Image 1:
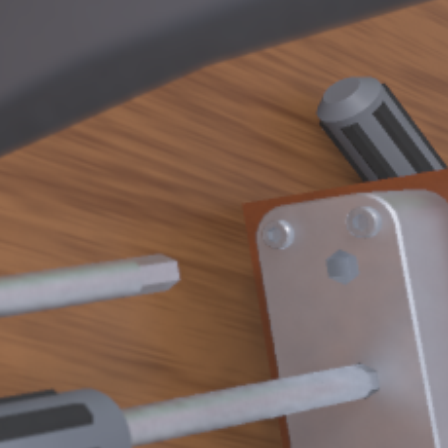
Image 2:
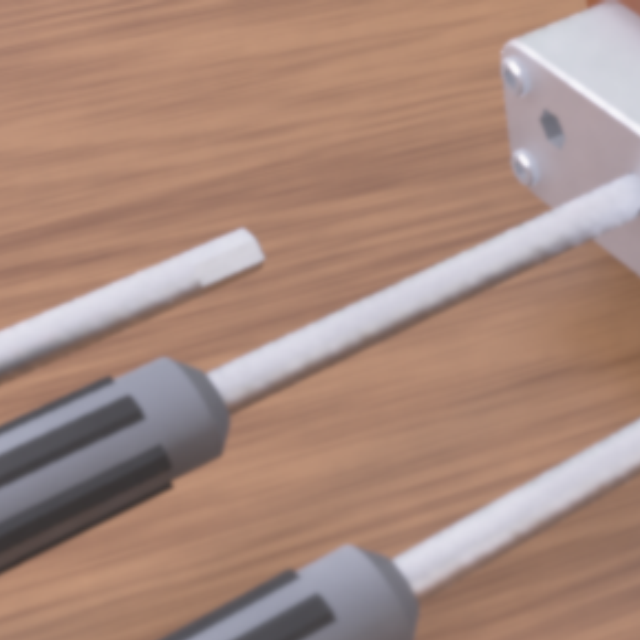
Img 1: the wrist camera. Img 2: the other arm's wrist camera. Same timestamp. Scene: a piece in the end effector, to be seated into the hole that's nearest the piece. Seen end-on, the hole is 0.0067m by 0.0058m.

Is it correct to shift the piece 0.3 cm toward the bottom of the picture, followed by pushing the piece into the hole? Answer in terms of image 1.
Yes. It's already straight, so go ahead.
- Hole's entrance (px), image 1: [342, 267]
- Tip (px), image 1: [165, 271]
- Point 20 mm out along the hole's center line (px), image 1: [277, 274]
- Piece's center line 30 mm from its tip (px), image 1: [42, 290]
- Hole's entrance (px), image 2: [552, 129]
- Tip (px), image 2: [254, 247]
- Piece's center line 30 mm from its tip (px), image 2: [52, 336]
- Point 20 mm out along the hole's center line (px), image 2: [443, 177]
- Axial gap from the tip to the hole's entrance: 5.0 cm
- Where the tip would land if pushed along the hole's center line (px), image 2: [542, 121]
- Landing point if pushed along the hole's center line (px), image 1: [340, 253]
